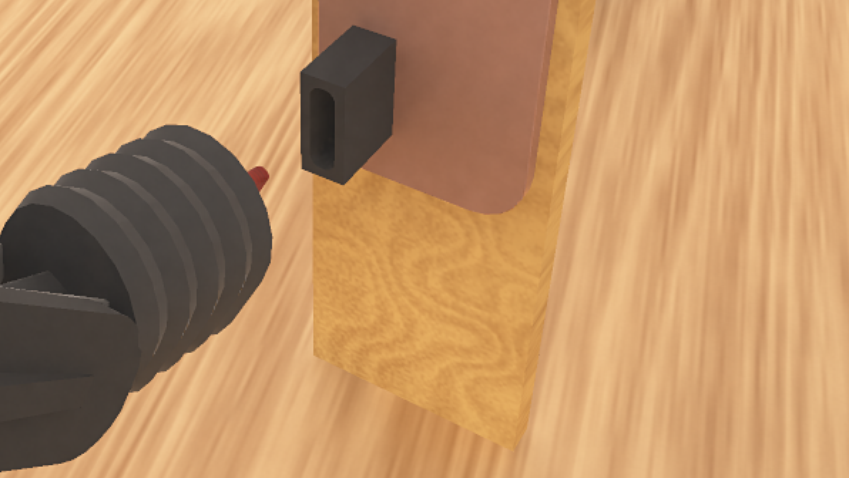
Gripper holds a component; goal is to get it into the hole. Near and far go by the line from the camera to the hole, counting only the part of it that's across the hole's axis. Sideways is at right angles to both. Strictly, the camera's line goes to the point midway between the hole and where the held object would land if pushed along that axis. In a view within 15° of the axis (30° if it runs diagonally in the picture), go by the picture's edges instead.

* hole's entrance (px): [322, 130]
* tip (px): [248, 195]
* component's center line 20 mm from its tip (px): [131, 266]
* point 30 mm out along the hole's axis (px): [172, 274]
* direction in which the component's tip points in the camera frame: [0.60, -0.33, 0.72]
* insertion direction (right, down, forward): [0.55, -0.50, 0.67]
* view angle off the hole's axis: 48 degrees
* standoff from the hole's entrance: 0.0113 m
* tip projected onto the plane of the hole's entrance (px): [299, 146]
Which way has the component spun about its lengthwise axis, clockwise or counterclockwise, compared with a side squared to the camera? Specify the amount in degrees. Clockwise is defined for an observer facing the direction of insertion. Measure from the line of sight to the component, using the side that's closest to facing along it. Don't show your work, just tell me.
counterclockwise, 17 degrees
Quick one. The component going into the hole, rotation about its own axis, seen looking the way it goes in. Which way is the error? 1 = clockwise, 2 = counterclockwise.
1
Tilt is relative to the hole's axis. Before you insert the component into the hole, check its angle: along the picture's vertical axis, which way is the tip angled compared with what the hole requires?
Down
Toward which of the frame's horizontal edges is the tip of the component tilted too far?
Toward the bottom edge
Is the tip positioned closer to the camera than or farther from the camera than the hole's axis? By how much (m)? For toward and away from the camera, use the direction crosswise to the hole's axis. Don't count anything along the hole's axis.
farther, 0.0053 m
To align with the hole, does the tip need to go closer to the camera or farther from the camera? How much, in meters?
closer, 0.0053 m
